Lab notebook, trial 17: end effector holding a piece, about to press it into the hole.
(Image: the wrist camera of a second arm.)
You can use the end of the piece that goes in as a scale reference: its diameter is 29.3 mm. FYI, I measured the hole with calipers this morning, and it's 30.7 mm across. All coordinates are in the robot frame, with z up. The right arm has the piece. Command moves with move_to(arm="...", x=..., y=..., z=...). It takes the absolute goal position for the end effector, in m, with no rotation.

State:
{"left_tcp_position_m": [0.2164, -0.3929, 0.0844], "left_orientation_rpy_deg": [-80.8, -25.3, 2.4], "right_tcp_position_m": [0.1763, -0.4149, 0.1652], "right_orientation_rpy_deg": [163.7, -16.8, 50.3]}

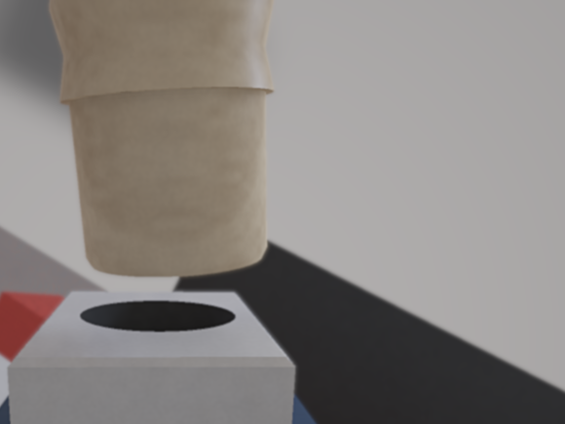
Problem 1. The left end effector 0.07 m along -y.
move_to(arm="left", x=0.2164, y=-0.4629, z=0.0844)
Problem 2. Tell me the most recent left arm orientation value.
[-80.8, -25.3, 2.4]
